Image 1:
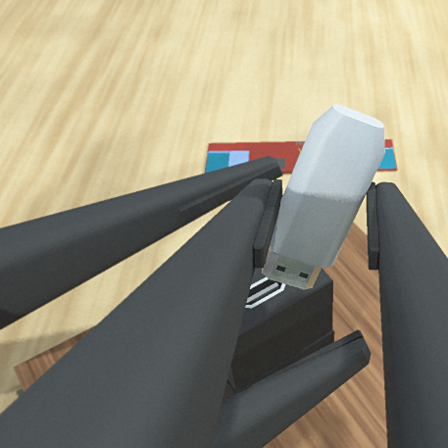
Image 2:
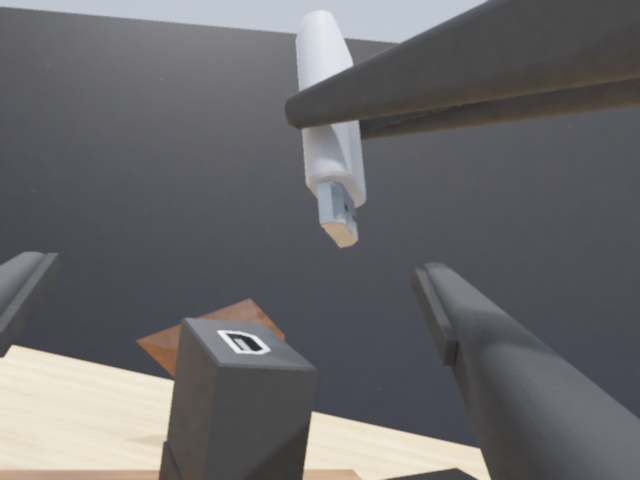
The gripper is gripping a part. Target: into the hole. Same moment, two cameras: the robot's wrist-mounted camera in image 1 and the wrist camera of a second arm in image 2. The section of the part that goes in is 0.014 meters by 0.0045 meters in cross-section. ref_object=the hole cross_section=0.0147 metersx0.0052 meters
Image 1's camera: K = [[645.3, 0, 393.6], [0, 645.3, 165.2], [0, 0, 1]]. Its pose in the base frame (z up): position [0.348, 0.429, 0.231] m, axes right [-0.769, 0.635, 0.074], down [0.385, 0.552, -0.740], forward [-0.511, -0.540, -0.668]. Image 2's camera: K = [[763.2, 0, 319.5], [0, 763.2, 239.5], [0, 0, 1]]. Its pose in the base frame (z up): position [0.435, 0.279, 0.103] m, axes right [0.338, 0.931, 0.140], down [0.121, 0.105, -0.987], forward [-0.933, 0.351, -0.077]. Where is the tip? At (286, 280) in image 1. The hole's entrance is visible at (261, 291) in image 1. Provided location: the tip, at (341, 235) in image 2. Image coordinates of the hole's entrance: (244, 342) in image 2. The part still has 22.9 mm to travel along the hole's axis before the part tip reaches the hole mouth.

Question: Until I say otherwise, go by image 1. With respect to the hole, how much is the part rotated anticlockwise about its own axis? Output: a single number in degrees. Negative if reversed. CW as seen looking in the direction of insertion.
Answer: -38

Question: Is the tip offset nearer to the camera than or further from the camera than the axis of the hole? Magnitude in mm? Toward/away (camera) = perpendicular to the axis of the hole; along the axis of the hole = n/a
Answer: nearer, 14.9 mm

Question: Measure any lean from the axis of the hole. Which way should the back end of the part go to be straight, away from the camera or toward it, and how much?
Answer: Toward the camera, 16 degrees.

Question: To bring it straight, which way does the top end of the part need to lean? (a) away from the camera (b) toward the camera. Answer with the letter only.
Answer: b

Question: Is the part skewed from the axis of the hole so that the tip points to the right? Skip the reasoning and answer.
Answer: no

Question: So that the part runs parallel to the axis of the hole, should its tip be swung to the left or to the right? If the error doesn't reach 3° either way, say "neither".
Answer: right

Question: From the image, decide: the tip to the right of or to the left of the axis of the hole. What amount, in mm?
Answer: right, 7.3 mm

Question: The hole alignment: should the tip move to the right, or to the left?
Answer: left
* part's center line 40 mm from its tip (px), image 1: (344, 149)
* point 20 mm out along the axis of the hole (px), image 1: (256, 247)
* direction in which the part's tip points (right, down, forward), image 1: [-0.40, 0.85, 0.33]
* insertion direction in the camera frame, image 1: [-0.07, 0.74, 0.67]
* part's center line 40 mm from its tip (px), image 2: (326, 64)
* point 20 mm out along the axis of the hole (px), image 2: (258, 240)
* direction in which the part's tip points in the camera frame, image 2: [0.07, 0.93, -0.36]
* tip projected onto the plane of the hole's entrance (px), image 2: (324, 347)
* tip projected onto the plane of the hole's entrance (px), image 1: (289, 329)

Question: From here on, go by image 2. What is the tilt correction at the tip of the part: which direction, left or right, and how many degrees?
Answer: Left, 11°

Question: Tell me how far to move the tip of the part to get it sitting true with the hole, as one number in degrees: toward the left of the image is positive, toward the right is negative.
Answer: 11°

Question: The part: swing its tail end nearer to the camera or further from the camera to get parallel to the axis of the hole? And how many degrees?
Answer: nearer, 26°

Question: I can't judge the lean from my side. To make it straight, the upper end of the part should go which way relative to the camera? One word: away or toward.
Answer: toward
